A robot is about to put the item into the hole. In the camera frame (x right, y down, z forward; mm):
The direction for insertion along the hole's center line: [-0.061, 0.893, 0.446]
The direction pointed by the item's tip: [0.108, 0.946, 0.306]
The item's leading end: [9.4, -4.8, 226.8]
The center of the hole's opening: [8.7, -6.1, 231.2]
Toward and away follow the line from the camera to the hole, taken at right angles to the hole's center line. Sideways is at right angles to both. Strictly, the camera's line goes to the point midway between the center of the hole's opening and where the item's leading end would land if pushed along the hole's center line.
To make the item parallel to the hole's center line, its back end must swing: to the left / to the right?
right
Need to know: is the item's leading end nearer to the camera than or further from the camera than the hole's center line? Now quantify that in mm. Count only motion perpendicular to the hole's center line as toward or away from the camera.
nearer, 4.4 mm
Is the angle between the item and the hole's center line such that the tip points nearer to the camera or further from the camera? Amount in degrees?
nearer, 8.0 deg
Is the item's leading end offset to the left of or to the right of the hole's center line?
right
